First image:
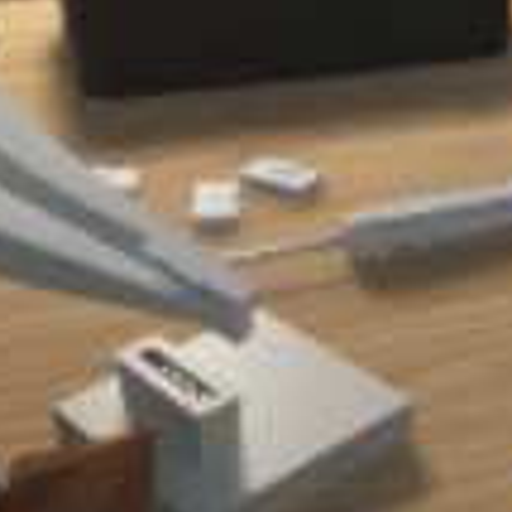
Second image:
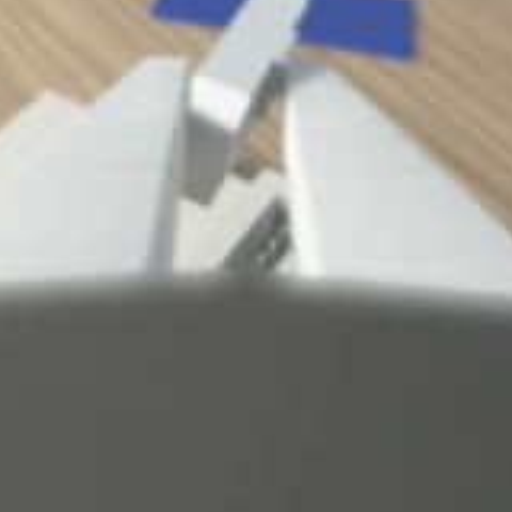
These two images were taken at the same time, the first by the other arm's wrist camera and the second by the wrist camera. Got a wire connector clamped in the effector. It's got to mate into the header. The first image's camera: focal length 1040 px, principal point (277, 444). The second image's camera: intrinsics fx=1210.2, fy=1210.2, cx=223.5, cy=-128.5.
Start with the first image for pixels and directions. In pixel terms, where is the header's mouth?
(176, 372)

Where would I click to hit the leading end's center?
(200, 316)

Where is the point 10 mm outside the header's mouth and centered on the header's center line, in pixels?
(172, 337)

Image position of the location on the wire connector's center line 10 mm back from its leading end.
(199, 283)

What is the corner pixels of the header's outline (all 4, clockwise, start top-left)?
(133, 353), (152, 345), (220, 392), (200, 402)

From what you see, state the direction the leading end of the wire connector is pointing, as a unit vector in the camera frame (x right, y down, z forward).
[-0.02, 0.63, 0.78]

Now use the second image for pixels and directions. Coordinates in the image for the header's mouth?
(245, 269)

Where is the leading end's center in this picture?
(220, 141)

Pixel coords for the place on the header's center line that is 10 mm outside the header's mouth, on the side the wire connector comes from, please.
(255, 204)

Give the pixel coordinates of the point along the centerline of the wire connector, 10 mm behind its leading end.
(244, 68)

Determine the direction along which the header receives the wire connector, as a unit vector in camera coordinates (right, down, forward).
[-0.10, 0.89, 0.45]

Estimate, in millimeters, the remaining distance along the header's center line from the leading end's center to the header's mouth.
14.1 mm

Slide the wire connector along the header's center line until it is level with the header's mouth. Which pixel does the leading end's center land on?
(208, 232)

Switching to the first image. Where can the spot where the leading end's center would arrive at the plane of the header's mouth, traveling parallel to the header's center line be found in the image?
(204, 366)

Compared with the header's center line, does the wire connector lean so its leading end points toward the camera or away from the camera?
away

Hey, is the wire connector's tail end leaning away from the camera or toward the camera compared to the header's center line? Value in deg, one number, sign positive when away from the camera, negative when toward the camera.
-13

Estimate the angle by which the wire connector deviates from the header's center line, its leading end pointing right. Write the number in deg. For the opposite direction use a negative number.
-1

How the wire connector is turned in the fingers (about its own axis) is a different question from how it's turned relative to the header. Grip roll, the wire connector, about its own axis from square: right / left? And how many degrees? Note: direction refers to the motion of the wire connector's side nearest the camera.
16 degrees left

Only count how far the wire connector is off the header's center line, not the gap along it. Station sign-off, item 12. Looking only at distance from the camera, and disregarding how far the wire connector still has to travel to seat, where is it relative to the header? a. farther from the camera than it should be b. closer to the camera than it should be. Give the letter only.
a

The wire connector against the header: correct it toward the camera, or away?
toward the camera

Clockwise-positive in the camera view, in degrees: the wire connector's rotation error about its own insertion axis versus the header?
-12°

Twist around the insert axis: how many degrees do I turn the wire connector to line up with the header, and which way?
12°, clockwise

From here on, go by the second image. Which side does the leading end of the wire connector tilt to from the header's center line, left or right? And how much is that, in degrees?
10 degrees left
